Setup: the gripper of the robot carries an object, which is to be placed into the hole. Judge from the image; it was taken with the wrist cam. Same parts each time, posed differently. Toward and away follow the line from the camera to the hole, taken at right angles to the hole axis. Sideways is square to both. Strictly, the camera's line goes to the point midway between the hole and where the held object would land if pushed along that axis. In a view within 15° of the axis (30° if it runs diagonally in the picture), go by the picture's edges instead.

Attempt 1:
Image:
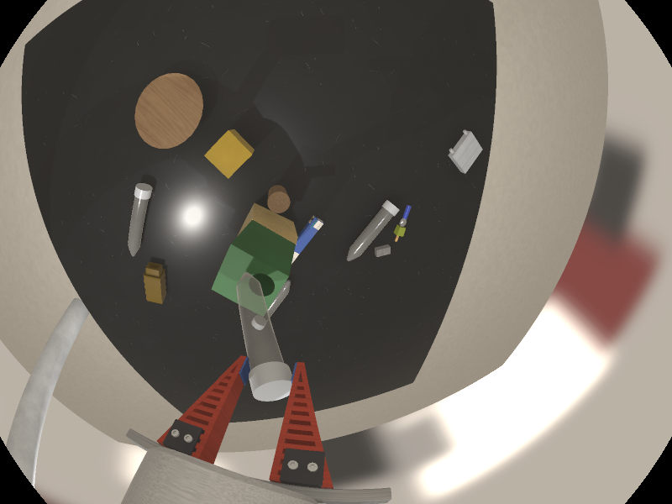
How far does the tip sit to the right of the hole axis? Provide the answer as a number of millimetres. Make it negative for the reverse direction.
-17.8
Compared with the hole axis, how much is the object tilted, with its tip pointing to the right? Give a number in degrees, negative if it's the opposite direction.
-21
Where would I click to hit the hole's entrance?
[261, 285]

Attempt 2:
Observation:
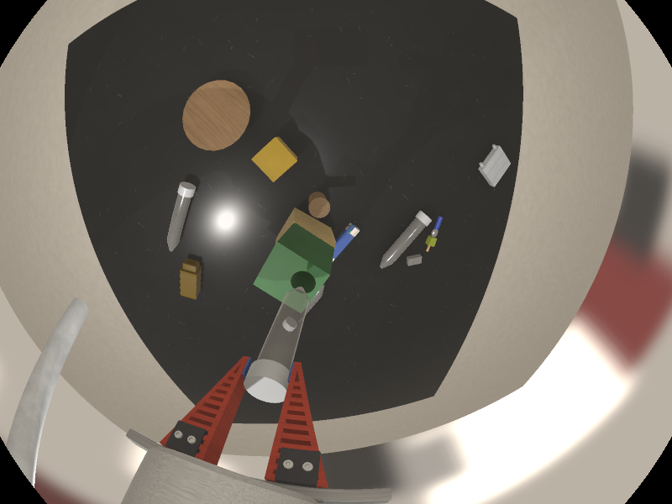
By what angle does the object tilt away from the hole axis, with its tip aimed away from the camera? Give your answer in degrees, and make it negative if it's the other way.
0
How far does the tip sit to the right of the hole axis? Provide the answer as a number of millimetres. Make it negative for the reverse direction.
0.0
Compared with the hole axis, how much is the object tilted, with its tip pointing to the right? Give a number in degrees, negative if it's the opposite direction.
0
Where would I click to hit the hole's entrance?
[303, 282]

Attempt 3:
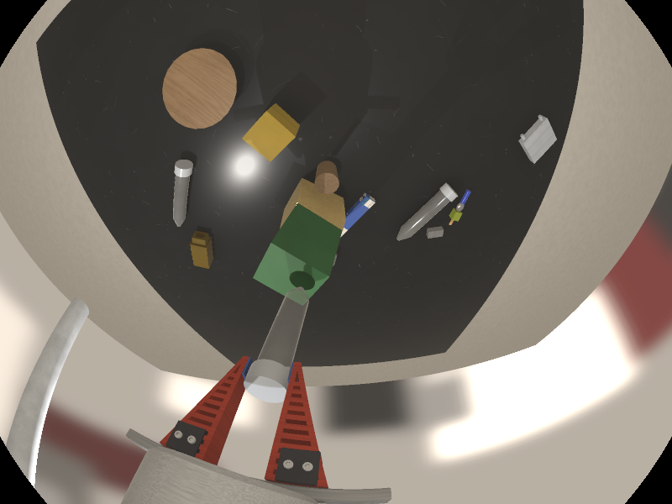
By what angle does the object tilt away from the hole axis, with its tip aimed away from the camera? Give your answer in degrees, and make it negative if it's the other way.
19
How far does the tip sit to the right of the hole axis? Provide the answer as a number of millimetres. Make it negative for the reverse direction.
1.7
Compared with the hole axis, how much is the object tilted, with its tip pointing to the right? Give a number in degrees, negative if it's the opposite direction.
0
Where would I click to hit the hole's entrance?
[302, 280]

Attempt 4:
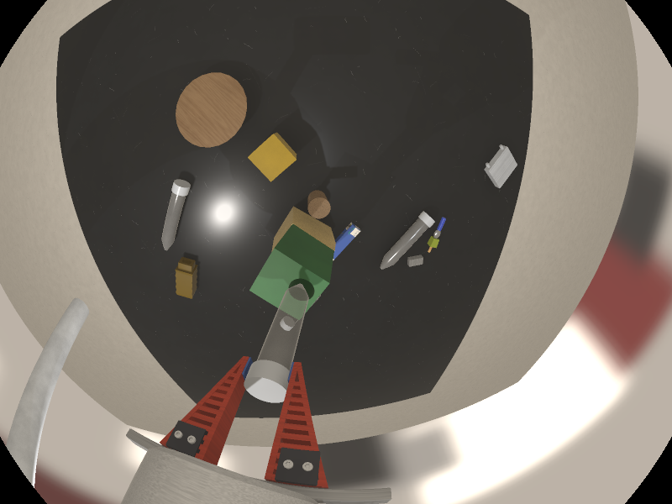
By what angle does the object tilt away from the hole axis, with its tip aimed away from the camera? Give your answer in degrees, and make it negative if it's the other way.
0
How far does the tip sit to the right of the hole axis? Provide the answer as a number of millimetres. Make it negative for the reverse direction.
-2.2
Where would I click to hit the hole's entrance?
[301, 290]

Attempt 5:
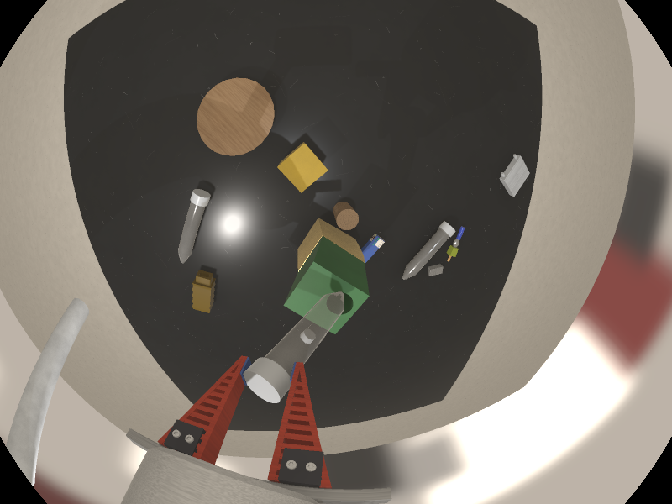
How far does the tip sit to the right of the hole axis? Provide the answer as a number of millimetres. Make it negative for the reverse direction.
0.5
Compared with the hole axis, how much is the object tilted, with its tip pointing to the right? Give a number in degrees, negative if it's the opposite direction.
21
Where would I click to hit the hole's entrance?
[339, 303]

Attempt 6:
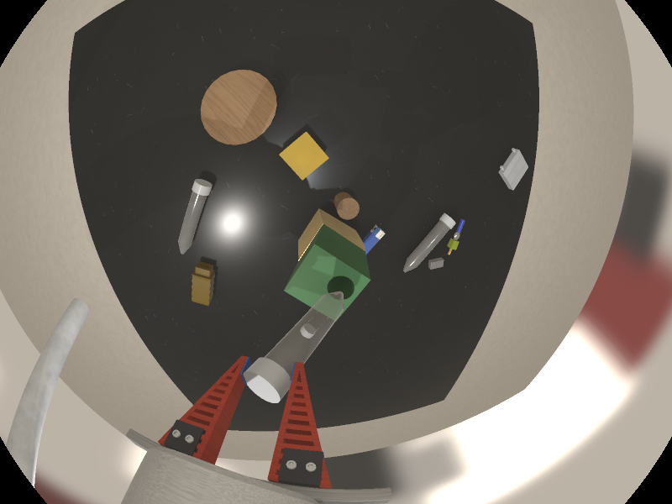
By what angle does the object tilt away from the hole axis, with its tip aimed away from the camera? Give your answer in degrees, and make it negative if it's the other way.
-2
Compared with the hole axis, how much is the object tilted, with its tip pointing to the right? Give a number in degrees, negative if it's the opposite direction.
20
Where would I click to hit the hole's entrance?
[340, 288]

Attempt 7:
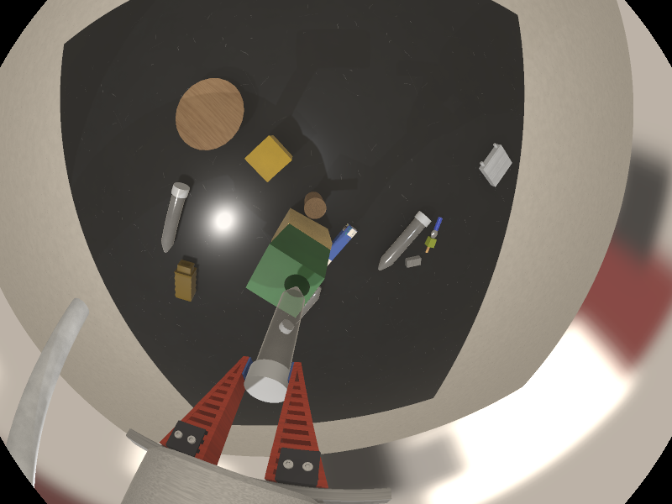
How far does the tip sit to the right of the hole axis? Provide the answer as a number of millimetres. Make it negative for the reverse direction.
0.4
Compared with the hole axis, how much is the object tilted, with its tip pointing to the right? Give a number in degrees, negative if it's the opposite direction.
-2
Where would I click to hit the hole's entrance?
[296, 286]
